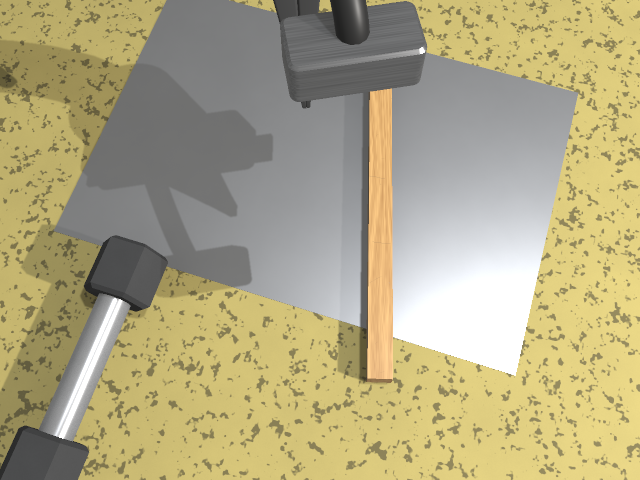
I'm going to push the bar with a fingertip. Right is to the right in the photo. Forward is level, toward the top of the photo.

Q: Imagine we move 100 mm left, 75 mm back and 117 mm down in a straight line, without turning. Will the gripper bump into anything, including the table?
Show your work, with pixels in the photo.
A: Path of the gripper's tip: (305, 104) to (165, 286)
Height above the table: 161 mm to 45 mm
Nothing is in the way.
Answer: No.
